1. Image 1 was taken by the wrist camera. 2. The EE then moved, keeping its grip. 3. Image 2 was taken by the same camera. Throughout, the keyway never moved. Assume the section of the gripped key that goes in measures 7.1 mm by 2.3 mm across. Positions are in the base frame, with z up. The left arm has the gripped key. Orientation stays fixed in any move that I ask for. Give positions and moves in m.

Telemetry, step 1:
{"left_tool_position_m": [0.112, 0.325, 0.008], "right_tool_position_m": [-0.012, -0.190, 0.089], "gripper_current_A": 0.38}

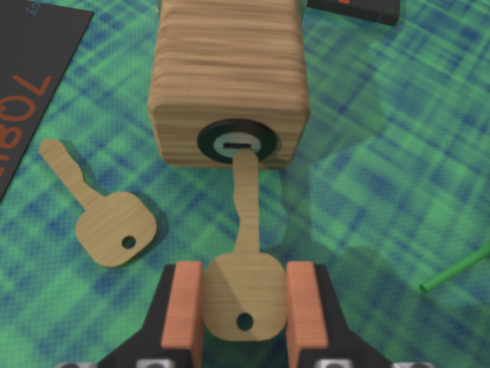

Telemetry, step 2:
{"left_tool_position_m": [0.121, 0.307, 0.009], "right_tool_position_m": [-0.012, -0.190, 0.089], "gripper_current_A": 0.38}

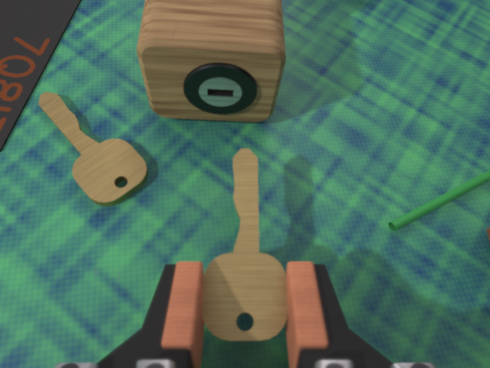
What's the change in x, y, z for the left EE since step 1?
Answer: [0.009, -0.018, 0.001]

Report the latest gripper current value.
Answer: 0.38 A

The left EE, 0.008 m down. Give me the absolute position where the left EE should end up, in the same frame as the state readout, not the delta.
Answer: [0.121, 0.307, 0.001]
